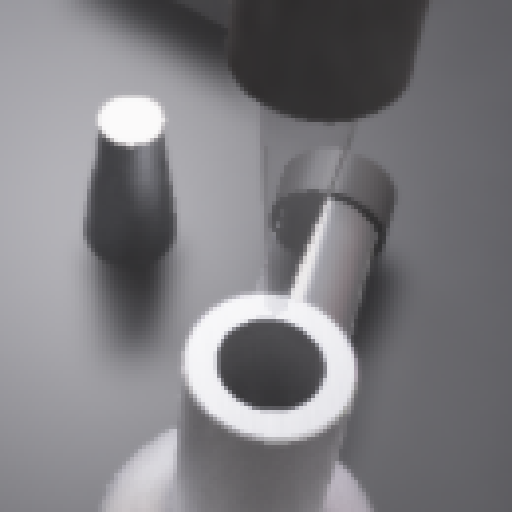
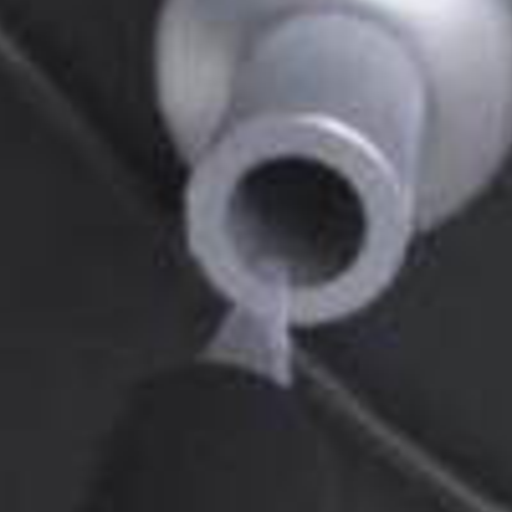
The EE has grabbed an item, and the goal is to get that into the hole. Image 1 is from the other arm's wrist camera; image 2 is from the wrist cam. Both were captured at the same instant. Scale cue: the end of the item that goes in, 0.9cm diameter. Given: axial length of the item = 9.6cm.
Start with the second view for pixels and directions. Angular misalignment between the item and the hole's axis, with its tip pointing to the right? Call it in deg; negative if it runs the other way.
0
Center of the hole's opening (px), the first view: [270, 363]
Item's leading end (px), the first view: [276, 307]
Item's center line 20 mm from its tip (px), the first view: [300, 167]
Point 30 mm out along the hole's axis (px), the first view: [303, 168]
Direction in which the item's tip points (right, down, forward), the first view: [0.02, 0.63, 0.77]
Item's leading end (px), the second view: [272, 270]
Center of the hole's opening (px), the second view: [295, 223]
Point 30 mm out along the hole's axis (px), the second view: [251, 379]
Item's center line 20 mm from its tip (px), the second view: [241, 381]
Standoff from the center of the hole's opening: 11 mm
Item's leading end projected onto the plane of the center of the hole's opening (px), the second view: [287, 221]
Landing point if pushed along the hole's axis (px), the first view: [265, 367]
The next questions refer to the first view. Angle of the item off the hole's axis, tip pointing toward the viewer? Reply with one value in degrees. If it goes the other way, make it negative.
0
